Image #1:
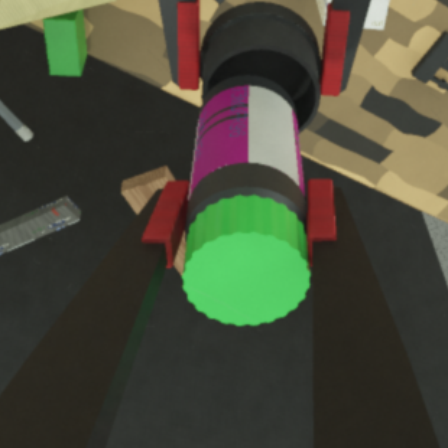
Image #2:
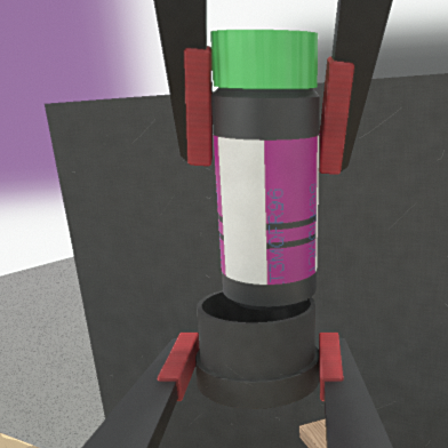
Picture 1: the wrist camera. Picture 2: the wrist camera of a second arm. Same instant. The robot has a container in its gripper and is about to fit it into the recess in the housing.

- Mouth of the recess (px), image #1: [261, 98]
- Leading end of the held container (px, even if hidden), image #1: [248, 114]
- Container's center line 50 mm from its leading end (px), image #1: [247, 225]
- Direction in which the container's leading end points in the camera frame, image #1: [-0.07, -0.56, 0.83]
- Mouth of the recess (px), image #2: [256, 303]
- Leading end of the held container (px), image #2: [270, 294]
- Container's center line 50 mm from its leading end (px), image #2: [266, 112]
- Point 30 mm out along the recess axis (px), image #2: [253, 196]
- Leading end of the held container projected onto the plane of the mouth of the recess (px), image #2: [270, 297]
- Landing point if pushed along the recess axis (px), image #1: [248, 112]

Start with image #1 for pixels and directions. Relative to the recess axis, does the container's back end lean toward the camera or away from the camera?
Toward

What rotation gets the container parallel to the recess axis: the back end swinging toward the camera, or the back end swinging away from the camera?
Away

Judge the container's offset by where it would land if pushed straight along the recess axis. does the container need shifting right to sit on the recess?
yes

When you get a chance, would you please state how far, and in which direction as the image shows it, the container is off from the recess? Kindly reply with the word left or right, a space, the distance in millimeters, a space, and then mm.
left 3.8 mm

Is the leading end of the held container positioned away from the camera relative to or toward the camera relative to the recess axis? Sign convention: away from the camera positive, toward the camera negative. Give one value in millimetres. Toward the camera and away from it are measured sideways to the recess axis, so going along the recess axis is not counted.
5.1

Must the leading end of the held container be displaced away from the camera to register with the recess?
No

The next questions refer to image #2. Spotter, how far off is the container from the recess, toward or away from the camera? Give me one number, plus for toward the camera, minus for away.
-4.9 mm
